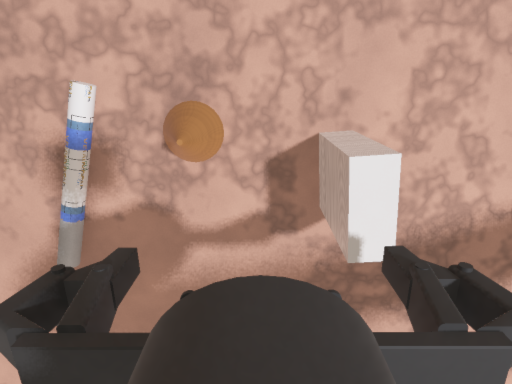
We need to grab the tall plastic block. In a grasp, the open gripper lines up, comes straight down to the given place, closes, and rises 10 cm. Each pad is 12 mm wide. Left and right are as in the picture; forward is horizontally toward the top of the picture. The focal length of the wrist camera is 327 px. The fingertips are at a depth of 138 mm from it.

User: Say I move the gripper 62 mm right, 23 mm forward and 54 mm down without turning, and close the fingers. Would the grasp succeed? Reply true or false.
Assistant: true

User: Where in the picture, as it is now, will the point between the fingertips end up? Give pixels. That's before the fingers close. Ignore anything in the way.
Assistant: [372, 174]

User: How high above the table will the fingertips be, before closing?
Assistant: 61 mm
